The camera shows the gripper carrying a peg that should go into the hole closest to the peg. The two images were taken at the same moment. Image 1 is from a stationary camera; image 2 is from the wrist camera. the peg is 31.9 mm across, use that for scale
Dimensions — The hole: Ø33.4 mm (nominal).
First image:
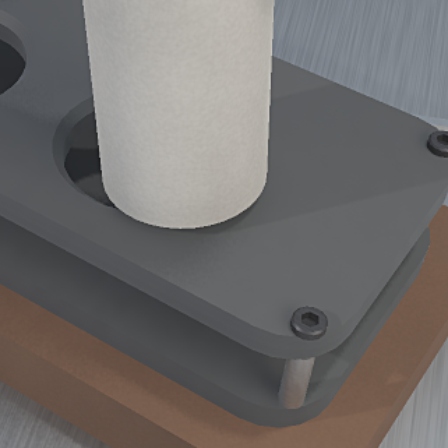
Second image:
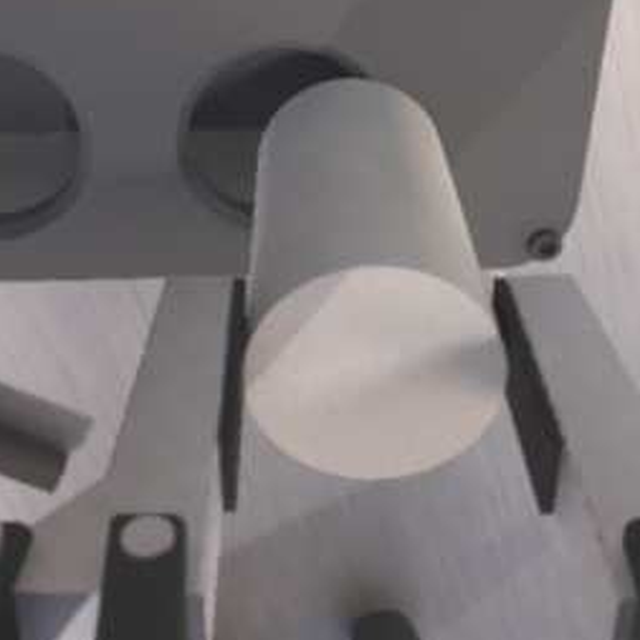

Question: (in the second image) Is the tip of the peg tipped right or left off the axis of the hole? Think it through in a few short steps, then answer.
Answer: Tip at (349, 163)
50 mm back along its center line: (369, 336)
If it were straight, that would be at (408, 337)
The difference has a component of 37.1 px left
At about 7.74 px/mm, that's 37.1 / 7.74 = 4.8 mm
Its back end leans asin(4.8 / 50) = 6° that way, so its tip points right
Answer: Right
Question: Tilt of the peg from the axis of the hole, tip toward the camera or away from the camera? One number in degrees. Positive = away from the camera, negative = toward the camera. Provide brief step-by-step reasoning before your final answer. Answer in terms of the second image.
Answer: If it were straight, the peg would be seen about 28° from end-on
It's seen about 27° from end-on
Its back end leans 28 - 27 = 1° toward the camera, so its tip points away from the camera
Answer: 1
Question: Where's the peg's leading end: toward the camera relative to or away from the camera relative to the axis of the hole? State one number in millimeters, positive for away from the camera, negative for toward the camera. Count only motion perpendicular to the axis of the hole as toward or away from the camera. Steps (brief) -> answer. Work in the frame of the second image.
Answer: The second image: tip at (349, 163), hole at (283, 141)
The first image: tip at (184, 172), hole at (145, 145)
Let g be the gap along the axis, d the offset away from the second image's camera, and s the offset to the right in the second image
s ≈ 10.1 mm
In the second image it looks 6.1 mm out along the axis: 0.44 g + 0.9 d - 0.06 s = 6.1
In the first image it looks -4.8 mm out along the axis: 0.75 g - 0.64 d - 0.19 s = -4.8
Solving: g = 1.8 mm, d = 6.6 mm
Answer: 6.6
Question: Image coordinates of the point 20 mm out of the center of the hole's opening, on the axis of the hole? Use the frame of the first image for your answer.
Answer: (148, 64)
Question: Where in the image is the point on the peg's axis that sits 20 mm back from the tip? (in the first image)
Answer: (181, 86)
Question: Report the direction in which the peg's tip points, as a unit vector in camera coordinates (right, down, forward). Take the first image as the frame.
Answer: [0.05, 0.67, 0.74]
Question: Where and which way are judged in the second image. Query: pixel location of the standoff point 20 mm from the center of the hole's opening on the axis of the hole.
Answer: (295, 197)
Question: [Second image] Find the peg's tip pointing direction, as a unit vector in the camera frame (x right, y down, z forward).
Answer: [0.03, -0.41, 0.91]
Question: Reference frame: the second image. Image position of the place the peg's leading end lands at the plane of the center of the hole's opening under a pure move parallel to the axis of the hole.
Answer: (347, 158)
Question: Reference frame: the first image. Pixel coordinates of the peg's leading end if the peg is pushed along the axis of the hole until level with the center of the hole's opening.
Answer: (183, 179)
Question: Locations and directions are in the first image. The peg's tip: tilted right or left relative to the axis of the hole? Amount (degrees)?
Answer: 5° right
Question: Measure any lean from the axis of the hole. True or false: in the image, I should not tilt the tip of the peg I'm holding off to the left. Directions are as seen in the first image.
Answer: False
